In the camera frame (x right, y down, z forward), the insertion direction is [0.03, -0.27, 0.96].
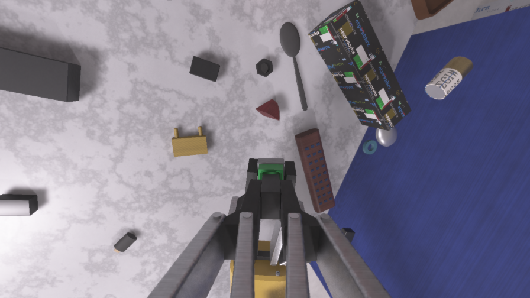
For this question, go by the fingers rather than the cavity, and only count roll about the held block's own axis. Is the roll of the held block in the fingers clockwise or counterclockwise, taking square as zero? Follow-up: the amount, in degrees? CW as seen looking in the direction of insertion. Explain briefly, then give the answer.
Across its leading end, its midline runs from [263, 185] to [278, 185]
Square in the fingers, that would run from [263, 185] to [278, 185]
So it's rolled about 0°
So: 0°

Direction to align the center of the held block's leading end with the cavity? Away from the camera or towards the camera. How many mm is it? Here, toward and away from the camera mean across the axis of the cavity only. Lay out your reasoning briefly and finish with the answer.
Leading end at [270, 185], cavity at [270, 184]
Gap along the axis ≈ 1.9 mm
Pushed straight in, it lands at [270, 184]
Its miss has a component of 0.2 px towards the camera
Scale that way ≈ 1.16 px/mm
Offset = 0.2 / 1.16 = 0.2 mm
So: Away, 0.2 mm

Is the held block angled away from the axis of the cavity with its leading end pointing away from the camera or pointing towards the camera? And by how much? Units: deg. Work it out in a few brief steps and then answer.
If it were straight, the held block would be seen about 25° from end-on
It's seen about 25° from end-on
Its rear end leans 25 - 25 = 0°
So: 0°

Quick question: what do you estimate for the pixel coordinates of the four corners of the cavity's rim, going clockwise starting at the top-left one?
[261, 172], [279, 172], [279, 196], [262, 196]

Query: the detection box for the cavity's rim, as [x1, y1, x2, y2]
[261, 172, 279, 196]

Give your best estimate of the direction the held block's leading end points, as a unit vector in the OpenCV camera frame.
[0.03, -0.27, 0.96]

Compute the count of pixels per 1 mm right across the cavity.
1.3

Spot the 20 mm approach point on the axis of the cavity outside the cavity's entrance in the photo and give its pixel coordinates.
[270, 197]

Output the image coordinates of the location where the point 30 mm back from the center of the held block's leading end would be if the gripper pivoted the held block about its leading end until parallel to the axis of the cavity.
[270, 205]
